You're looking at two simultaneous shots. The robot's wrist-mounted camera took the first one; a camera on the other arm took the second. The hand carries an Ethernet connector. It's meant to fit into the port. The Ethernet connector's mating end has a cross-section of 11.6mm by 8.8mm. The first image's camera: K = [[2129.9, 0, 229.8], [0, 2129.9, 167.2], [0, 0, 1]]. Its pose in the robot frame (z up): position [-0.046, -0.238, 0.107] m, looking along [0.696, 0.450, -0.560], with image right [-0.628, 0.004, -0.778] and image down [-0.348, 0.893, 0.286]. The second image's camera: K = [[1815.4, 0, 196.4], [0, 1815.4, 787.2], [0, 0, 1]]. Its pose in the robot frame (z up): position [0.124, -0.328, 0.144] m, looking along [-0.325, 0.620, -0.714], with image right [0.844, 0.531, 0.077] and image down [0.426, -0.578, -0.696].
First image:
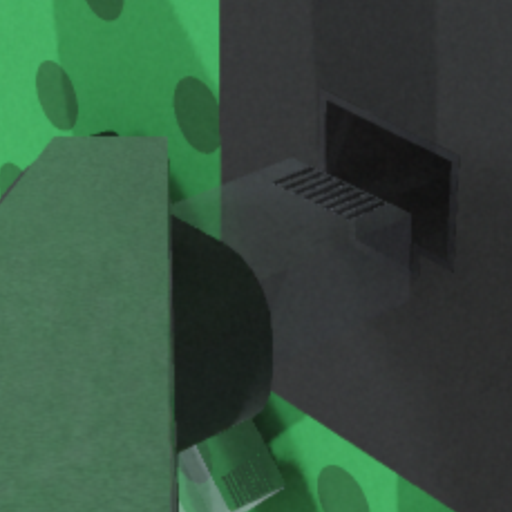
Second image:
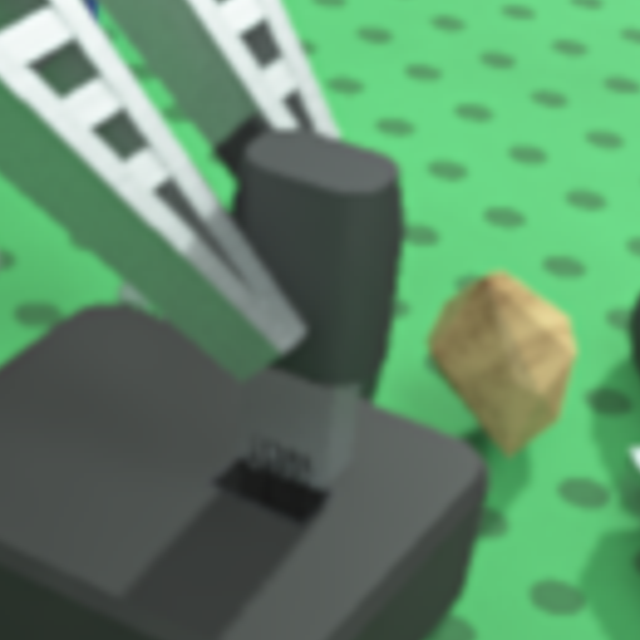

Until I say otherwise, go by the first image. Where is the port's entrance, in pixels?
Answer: [385, 178]
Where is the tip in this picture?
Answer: [352, 226]
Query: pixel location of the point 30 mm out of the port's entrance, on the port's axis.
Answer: [17, 322]
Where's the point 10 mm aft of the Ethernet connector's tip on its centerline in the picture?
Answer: [242, 274]
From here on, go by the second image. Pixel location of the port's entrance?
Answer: [271, 488]
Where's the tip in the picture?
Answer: [293, 461]
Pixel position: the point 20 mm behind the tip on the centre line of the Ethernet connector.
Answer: [308, 307]
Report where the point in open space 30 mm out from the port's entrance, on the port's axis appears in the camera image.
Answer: [302, 254]
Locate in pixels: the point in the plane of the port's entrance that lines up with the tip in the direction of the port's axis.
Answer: [291, 477]
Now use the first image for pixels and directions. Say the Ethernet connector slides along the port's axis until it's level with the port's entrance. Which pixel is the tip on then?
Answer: [377, 216]
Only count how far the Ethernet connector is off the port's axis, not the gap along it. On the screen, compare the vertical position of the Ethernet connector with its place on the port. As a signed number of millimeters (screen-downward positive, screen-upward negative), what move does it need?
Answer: -2.2 mm
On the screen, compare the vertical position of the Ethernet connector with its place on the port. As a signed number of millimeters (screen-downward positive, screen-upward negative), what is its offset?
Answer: +2.2 mm
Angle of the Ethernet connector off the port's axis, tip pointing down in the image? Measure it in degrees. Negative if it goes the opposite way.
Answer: -1
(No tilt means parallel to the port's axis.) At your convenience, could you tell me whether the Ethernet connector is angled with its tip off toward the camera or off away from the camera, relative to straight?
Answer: Away
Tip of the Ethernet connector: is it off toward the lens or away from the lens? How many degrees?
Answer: Away from the lens, 2°
